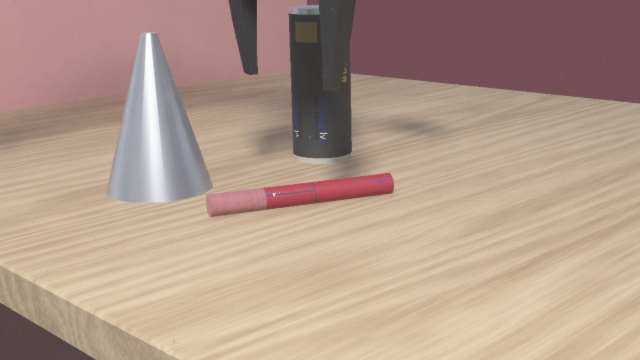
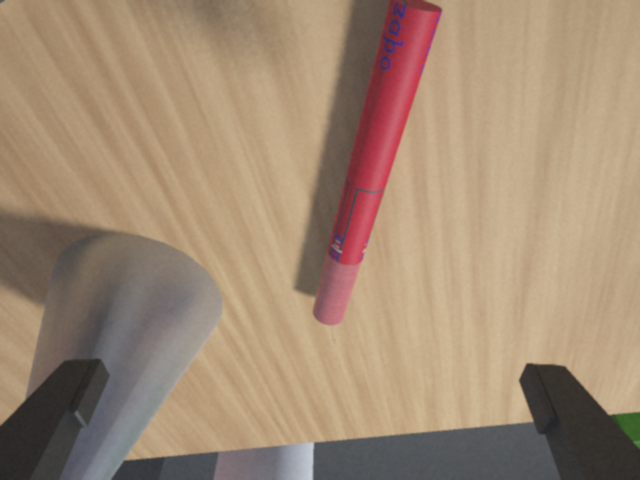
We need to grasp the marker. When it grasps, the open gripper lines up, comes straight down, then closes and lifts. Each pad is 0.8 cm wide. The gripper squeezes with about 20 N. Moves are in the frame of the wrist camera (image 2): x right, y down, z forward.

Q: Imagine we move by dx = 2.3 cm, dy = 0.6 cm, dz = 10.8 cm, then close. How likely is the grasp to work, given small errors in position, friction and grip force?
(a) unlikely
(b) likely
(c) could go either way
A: c

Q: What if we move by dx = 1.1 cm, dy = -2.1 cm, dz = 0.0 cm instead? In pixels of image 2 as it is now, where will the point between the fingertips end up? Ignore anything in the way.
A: [355, 286]
